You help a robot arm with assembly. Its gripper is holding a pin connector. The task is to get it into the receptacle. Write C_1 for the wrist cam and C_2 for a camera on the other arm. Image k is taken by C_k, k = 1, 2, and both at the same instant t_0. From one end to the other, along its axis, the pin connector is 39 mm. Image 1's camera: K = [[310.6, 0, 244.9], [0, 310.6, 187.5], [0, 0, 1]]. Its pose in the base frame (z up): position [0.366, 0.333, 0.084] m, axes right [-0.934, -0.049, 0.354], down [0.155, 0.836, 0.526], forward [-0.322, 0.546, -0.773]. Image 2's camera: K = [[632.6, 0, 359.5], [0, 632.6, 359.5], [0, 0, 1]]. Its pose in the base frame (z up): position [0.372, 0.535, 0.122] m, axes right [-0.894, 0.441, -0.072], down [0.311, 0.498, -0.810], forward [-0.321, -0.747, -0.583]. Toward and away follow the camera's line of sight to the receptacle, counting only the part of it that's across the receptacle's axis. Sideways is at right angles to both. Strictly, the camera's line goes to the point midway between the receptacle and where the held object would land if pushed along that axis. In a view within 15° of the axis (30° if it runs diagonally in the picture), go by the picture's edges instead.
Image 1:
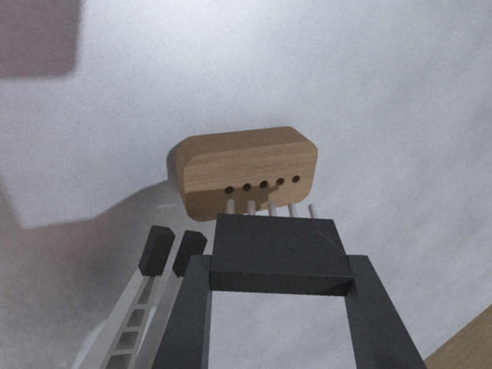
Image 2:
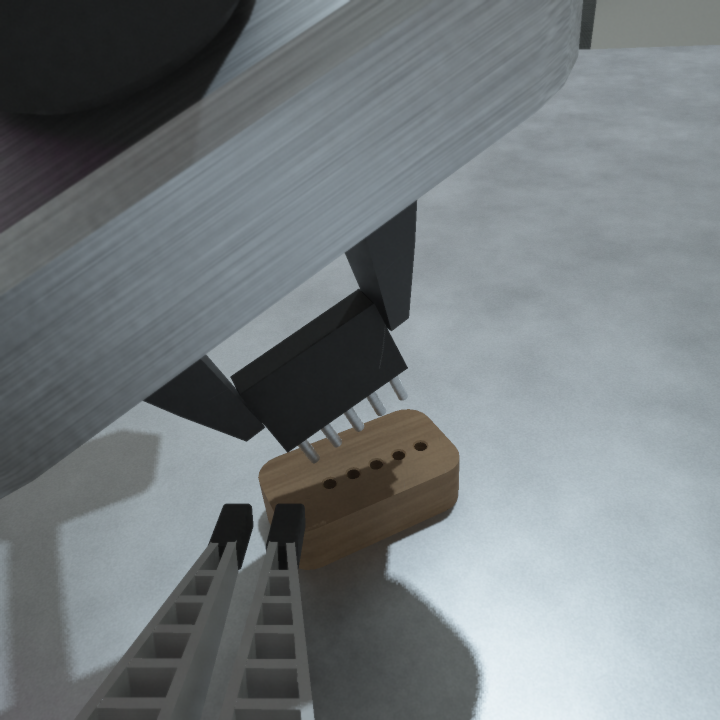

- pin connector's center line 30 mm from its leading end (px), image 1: (278, 261)
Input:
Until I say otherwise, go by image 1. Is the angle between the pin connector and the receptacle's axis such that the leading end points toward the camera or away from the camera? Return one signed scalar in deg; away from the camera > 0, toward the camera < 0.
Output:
12
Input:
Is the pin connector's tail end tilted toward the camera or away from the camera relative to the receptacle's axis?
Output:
toward
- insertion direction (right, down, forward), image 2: [0.07, 0.81, 0.58]
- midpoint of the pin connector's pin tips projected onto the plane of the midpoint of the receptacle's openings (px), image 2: (363, 465)
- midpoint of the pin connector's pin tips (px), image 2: (359, 427)
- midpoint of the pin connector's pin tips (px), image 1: (271, 204)
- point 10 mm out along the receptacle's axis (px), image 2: (374, 440)
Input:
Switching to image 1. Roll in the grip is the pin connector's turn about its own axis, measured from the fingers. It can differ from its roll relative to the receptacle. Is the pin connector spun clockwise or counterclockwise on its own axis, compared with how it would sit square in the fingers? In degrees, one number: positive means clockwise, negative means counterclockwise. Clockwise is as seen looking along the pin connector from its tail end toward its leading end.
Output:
4
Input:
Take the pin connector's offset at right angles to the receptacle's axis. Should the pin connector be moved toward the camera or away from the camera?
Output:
away from the camera
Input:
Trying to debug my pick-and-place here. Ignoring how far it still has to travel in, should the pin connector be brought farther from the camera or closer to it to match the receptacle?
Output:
Farther
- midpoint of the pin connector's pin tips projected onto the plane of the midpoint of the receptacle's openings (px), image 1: (256, 183)
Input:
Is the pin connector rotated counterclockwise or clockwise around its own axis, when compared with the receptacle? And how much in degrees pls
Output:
clockwise, 1°
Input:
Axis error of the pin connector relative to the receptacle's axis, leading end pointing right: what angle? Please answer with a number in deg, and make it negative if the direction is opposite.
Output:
17
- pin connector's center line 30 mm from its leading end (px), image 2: (315, 362)
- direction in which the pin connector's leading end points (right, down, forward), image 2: [0.39, 0.65, 0.66]
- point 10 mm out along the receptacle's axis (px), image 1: (273, 197)
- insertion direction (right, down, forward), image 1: [-0.35, -0.53, 0.77]
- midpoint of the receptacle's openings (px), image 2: (376, 463)
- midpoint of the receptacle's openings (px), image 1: (264, 185)
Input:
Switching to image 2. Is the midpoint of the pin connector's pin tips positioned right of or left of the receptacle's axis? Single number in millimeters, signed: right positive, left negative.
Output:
-4.1
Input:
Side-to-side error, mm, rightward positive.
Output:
-4.1 mm
